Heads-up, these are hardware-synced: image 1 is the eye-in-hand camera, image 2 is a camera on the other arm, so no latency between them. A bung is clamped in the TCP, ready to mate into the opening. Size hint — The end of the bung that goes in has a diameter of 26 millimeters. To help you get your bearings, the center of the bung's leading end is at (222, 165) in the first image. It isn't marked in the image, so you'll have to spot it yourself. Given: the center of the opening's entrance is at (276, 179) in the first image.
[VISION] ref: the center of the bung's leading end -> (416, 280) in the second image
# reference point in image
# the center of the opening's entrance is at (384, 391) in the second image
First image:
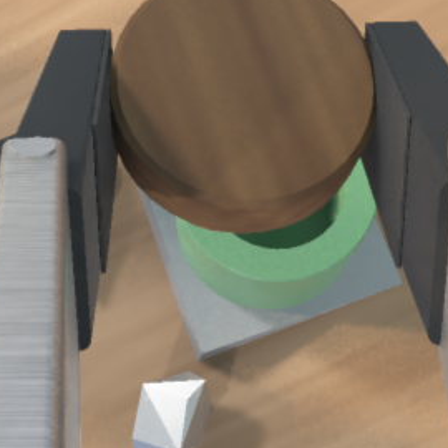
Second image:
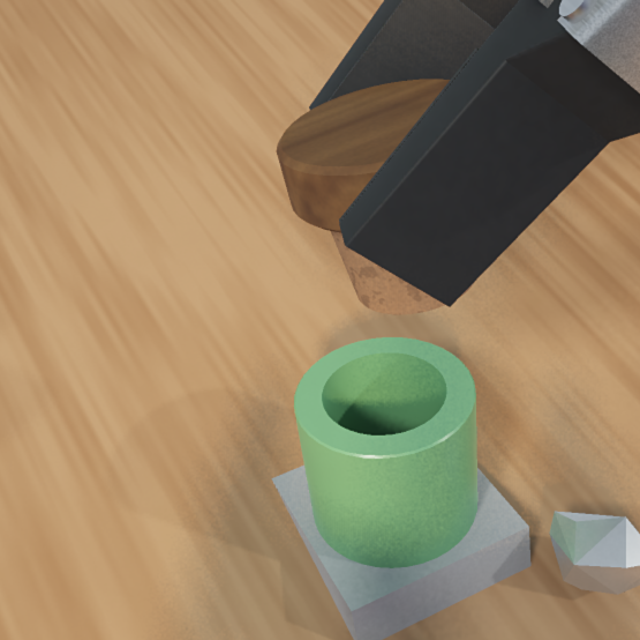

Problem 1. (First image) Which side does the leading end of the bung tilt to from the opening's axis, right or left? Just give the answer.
Left

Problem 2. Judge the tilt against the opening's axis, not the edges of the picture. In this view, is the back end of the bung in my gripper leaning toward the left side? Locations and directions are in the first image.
No
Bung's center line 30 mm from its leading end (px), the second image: (383, 124)
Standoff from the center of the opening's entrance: 35 mm

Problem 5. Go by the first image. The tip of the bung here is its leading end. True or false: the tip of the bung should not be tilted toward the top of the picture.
False

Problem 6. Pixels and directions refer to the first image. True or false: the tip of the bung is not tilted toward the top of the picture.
True
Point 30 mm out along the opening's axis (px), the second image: (372, 274)
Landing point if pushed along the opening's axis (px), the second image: (425, 421)
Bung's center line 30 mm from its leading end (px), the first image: (244, 81)
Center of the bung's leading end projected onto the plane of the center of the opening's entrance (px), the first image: (218, 215)

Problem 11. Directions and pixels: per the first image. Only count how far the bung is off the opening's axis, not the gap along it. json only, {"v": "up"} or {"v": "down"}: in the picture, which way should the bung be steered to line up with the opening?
{"v": "up"}

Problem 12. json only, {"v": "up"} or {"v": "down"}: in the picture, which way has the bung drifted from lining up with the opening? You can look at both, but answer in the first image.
{"v": "down"}

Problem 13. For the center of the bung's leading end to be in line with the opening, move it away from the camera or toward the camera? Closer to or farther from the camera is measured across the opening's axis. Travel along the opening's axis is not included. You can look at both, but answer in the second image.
Away

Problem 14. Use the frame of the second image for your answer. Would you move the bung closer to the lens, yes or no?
No
